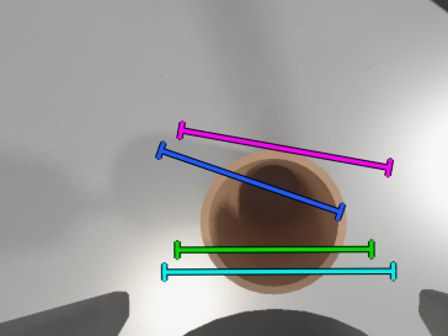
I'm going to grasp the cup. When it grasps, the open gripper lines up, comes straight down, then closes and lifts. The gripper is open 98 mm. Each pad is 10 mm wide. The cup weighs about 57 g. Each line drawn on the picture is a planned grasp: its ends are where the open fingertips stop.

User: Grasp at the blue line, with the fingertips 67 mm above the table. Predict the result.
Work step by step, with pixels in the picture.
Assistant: Open fingertips: (160, 150) and (340, 212)
Way in: clear.
The fingers overlap it by 42 mm from their tips.
Width at the pads: 62 mm
Once gripped, the pads press on it head-on.
Weight: about 57 g
Center of mass: (273, 202), 9 mm horizontally from the middle of where it's gripped
The pads can hold that.
Answer: It's held firmly, and lifts cleanly.
